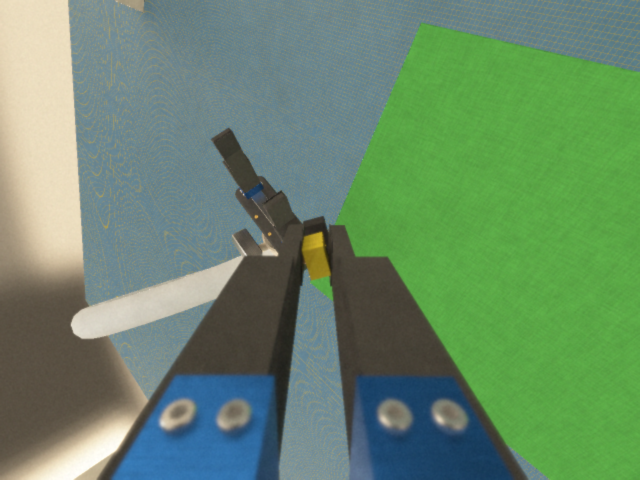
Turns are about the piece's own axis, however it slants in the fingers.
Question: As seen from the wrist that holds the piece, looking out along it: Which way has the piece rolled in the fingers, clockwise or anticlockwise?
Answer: anticlockwise
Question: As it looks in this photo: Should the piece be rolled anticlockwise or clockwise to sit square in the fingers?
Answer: clockwise
